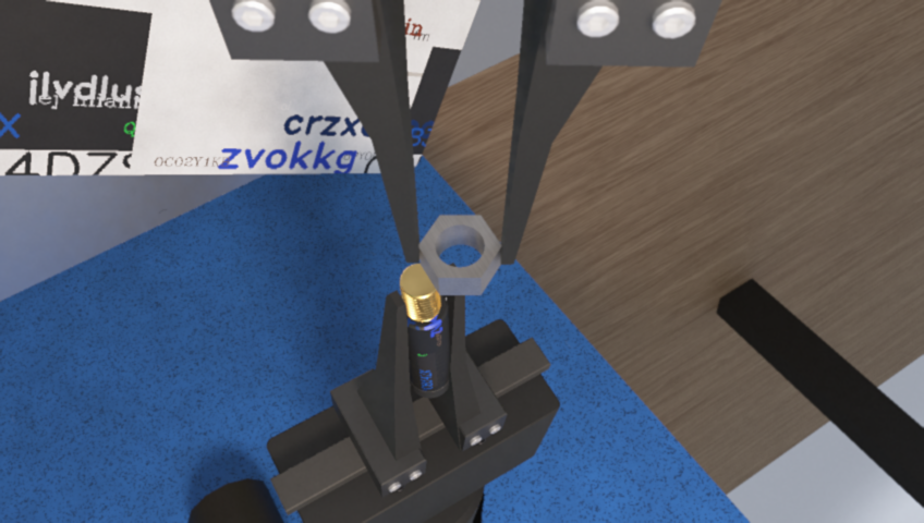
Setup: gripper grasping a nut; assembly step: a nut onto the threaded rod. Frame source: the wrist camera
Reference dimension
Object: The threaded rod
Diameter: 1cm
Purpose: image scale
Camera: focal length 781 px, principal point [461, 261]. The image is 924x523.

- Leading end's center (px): [460, 264]
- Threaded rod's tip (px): [419, 280]
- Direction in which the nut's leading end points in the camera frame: [0.02, 0.50, 0.87]
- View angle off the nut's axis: 29.5 deg
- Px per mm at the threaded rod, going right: 4.1
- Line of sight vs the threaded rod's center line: 26.4 deg
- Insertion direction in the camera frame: [0.00, 0.46, 0.89]
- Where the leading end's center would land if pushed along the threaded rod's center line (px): [460, 287]

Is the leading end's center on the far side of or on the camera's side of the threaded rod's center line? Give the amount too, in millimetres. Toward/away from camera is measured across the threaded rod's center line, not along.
Camera's side, 3 mm

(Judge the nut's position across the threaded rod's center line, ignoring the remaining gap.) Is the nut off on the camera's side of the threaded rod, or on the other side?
the camera's side

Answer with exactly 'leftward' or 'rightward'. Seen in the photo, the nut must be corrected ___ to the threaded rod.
leftward

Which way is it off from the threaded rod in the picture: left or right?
Right
